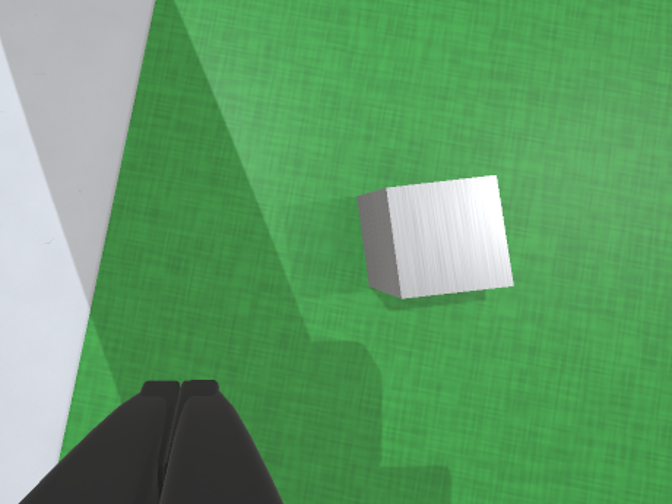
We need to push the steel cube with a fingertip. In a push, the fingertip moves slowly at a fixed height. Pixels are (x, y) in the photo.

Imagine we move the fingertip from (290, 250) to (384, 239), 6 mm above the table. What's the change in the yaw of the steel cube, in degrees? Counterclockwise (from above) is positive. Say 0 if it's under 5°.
0
